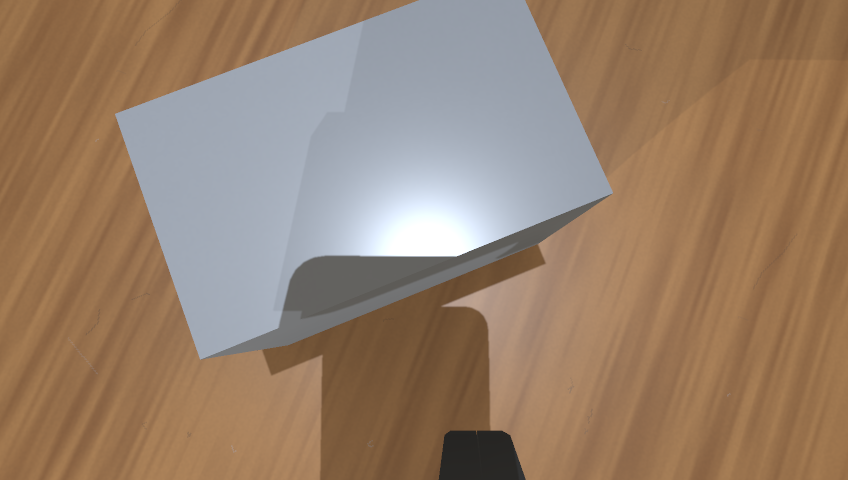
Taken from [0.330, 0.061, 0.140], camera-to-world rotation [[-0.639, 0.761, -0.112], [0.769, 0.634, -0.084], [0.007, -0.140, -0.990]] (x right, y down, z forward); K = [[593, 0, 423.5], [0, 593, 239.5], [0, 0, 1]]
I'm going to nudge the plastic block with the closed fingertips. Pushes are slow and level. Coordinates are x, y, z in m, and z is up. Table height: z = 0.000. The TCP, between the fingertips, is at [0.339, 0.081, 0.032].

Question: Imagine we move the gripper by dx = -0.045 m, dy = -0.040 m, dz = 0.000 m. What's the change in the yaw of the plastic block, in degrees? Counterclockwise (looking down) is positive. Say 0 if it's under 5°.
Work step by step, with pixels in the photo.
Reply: The push goes from [475, 439] to [460, 108].
In the photo, it goes mostly up.
The center of mass is at [376, 194]. Projected to the push's height, it's at [374, 189].
The push's line passes right of the center of mass.
Pushing up, right of the center of mass, turns it counterclockwise.
Answer: 40
